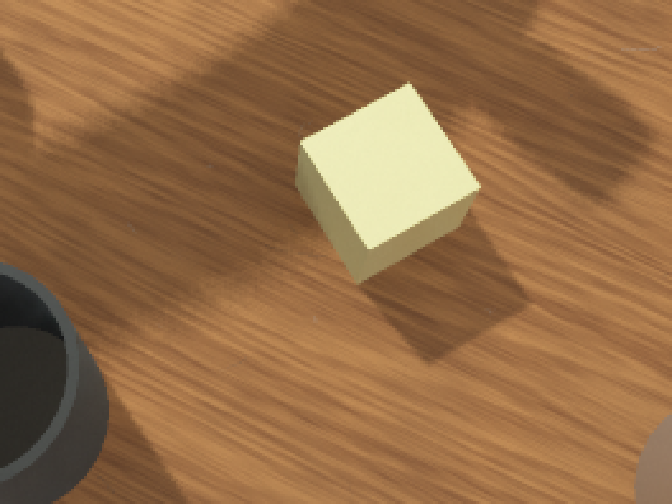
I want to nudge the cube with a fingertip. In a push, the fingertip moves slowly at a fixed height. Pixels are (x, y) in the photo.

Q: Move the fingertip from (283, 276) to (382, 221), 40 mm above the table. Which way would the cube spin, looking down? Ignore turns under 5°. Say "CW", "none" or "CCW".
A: CCW
